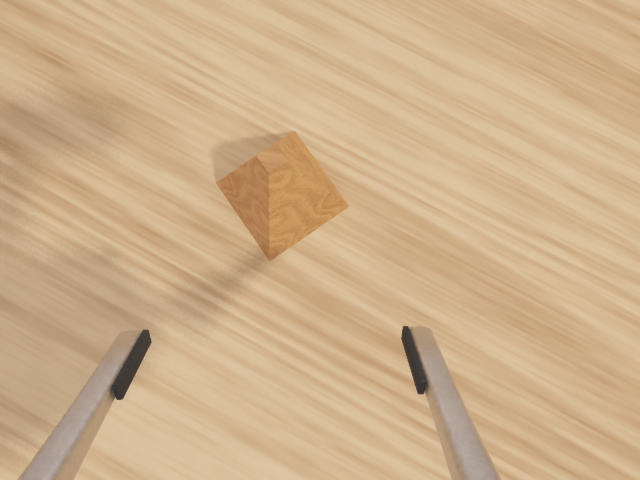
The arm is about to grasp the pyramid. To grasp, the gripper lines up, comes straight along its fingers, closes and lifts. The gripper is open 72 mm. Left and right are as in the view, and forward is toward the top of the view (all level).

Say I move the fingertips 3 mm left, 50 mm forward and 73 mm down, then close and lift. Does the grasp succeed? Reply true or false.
false
